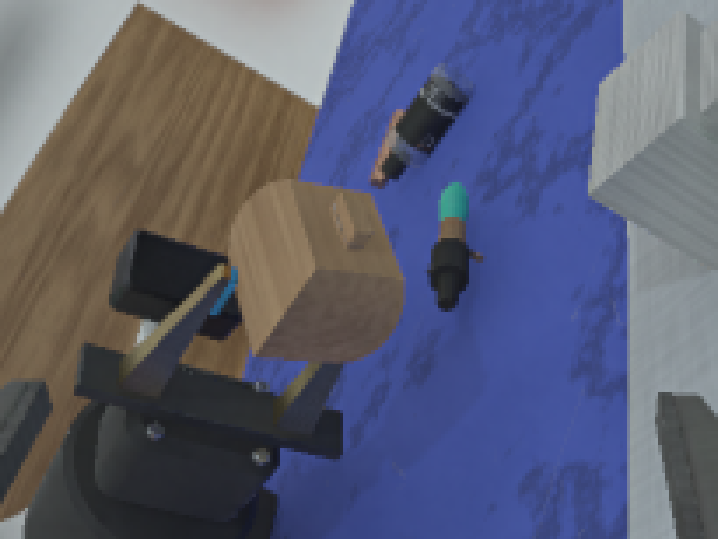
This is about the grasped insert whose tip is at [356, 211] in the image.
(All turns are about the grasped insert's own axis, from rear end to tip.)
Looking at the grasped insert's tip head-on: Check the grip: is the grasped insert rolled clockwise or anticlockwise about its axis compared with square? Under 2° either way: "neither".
anticlockwise
